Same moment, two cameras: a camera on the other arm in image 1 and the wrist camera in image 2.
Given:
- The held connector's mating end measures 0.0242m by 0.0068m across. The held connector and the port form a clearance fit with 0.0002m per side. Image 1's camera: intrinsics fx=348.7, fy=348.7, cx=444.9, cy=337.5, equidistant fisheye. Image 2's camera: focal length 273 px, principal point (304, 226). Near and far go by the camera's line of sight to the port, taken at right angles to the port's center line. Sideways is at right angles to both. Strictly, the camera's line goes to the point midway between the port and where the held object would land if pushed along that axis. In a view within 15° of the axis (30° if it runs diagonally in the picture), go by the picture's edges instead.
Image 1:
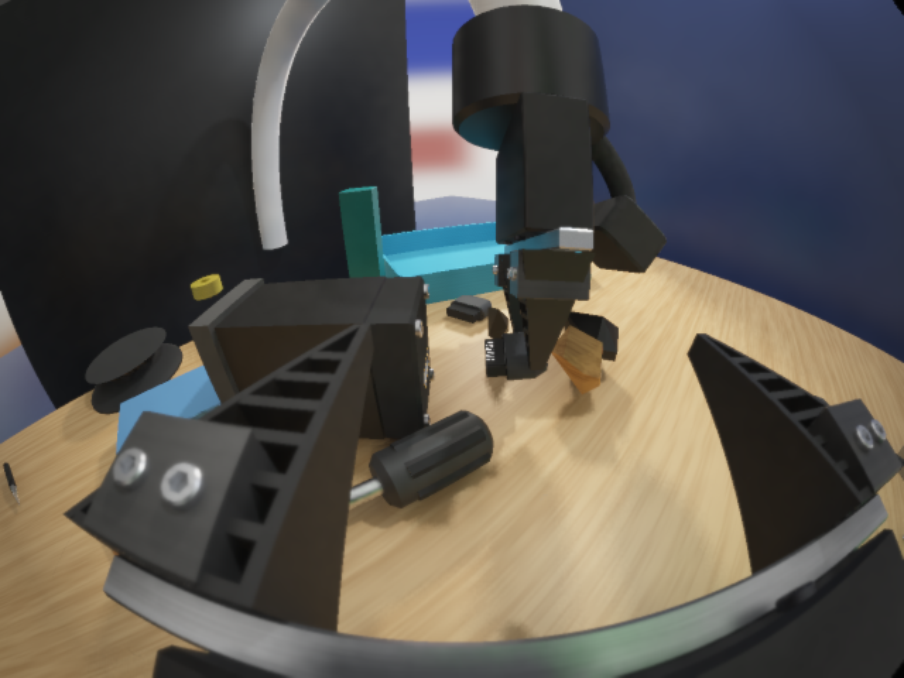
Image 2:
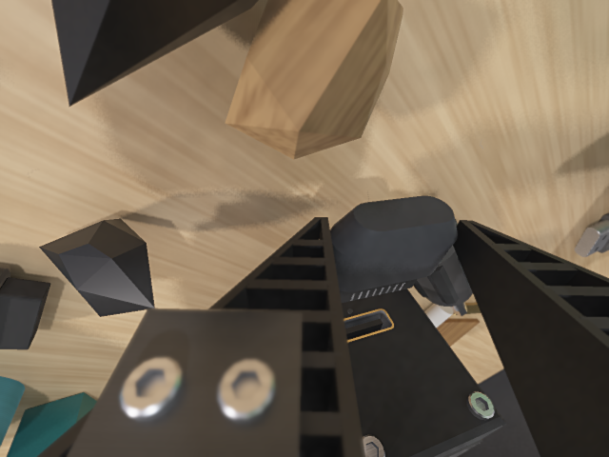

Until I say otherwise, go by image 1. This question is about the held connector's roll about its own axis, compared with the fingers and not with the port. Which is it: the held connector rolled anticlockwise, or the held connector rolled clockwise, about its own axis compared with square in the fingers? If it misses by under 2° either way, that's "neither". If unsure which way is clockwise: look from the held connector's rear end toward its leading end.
Anticlockwise
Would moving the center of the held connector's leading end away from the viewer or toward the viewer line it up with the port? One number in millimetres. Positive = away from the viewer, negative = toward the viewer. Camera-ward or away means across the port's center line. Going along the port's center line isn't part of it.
-0.1
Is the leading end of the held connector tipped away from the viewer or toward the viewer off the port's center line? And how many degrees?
Away, 5°
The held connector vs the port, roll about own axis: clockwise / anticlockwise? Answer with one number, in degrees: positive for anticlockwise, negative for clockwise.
-1
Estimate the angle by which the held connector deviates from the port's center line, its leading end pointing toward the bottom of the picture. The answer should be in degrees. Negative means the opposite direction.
4
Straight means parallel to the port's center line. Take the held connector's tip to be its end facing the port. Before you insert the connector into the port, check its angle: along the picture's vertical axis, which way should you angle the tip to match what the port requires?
Up
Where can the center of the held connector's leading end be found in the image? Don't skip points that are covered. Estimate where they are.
(485, 357)
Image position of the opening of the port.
(426, 366)
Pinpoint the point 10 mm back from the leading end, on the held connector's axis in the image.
(506, 355)
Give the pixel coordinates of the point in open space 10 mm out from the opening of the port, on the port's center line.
(447, 366)
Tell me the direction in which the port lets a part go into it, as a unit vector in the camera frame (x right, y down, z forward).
[-1.00, 0.01, 0.04]
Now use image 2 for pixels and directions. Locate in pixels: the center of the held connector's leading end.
(370, 285)
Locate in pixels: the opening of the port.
(357, 326)
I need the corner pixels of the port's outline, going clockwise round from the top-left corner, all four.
(321, 327), (383, 309), (393, 326), (329, 345)
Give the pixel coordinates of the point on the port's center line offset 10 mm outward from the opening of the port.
(362, 310)
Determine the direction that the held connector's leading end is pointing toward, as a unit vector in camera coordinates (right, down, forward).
[-0.09, 0.71, 0.70]
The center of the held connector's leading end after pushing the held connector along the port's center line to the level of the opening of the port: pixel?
(355, 336)
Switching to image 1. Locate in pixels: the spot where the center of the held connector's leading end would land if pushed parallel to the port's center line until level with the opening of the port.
(426, 358)
